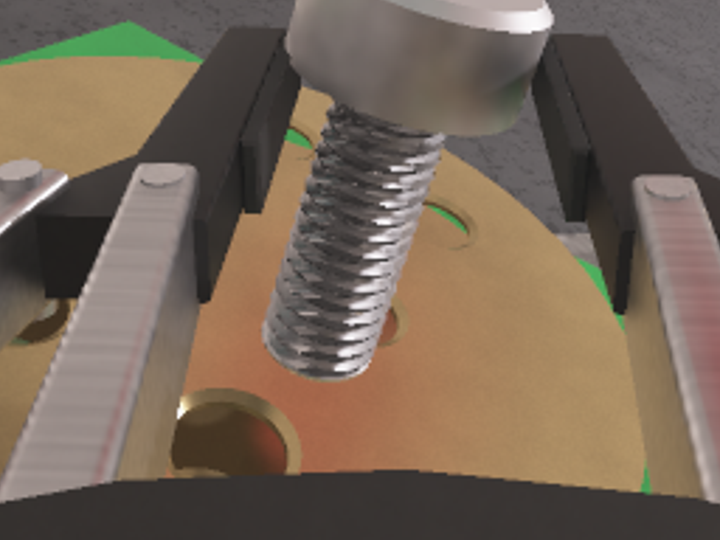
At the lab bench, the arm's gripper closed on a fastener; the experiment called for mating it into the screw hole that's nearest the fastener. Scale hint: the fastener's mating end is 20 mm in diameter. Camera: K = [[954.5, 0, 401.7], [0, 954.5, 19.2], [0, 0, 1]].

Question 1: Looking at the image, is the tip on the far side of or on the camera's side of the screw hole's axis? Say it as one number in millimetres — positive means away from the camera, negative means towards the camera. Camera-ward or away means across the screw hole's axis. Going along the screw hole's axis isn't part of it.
+7.6
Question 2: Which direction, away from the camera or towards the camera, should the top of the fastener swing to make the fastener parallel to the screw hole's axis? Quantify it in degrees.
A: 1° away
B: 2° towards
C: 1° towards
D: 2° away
B
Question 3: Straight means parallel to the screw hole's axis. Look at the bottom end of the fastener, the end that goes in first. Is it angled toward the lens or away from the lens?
toward
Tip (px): (316, 345)
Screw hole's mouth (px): (231, 442)
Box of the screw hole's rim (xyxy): [170, 396, 290, 494]
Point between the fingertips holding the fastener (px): (416, 60)
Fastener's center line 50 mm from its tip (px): (398, 86)
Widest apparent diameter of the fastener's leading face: 105 px
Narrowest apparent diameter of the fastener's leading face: 66 px
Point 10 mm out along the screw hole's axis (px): (246, 398)
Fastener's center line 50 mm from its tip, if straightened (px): (410, 95)
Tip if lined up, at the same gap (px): (261, 357)
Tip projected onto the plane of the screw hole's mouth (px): (285, 427)
